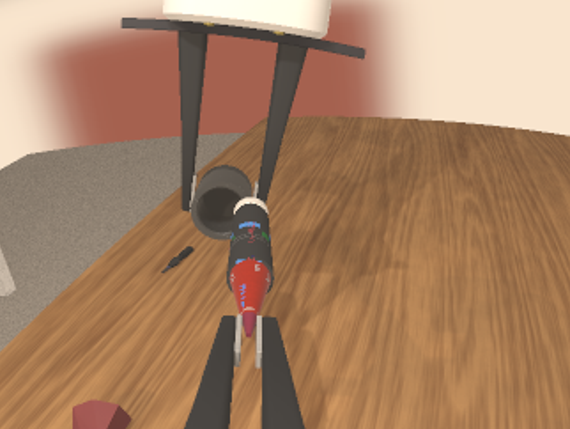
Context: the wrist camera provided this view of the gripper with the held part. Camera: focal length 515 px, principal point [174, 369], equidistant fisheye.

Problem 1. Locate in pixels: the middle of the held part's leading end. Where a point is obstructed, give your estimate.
[250, 213]

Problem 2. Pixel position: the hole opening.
[221, 211]

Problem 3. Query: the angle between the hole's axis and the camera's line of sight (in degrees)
17.0

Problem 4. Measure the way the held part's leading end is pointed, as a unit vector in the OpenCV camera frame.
[0.14, -0.56, 0.82]

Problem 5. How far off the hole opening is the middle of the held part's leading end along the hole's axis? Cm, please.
Unclear from this far: roughly 0 to 0.8 cm. A closer look would help.

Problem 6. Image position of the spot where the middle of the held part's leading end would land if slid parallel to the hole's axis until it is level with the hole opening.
[250, 212]

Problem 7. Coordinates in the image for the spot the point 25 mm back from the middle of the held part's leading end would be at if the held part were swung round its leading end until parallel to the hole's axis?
[250, 227]

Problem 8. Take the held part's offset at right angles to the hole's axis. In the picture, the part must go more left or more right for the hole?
More left

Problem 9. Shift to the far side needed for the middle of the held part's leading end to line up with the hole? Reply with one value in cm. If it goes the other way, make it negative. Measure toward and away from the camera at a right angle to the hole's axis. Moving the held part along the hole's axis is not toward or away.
0.1
